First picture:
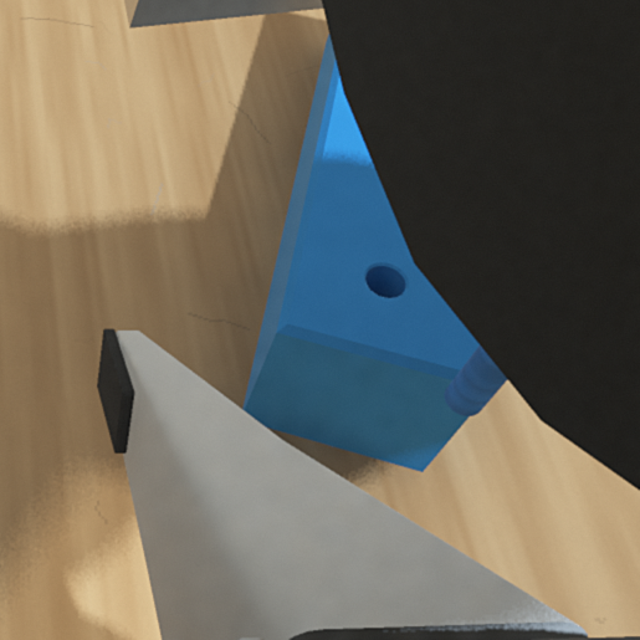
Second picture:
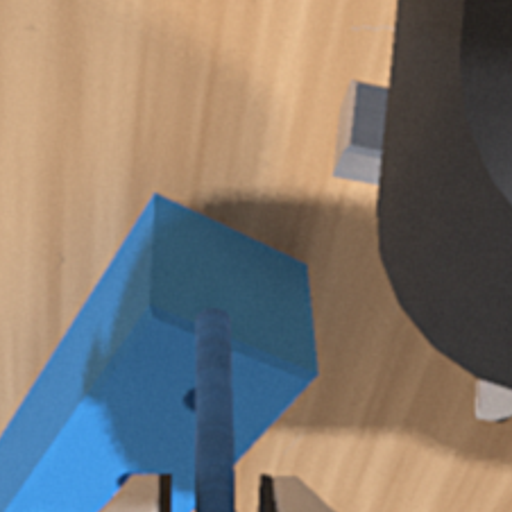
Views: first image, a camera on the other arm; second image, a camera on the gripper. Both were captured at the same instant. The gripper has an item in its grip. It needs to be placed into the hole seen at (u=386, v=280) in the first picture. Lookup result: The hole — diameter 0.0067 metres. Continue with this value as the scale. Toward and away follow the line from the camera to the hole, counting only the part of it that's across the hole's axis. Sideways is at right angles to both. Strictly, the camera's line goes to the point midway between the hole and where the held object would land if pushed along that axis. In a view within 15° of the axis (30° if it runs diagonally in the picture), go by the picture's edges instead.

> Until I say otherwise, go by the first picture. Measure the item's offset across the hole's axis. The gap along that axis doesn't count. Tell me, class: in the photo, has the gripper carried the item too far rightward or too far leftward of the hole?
It has carried it too far rightward.
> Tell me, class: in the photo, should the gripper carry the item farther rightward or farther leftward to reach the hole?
It should carry it farther leftward.
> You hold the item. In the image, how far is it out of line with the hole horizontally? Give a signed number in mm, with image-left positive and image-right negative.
-19 mm
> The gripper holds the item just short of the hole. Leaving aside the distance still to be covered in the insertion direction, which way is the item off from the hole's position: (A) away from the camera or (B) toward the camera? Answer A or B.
B
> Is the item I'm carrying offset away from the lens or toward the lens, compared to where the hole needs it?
It's offset toward the lens.
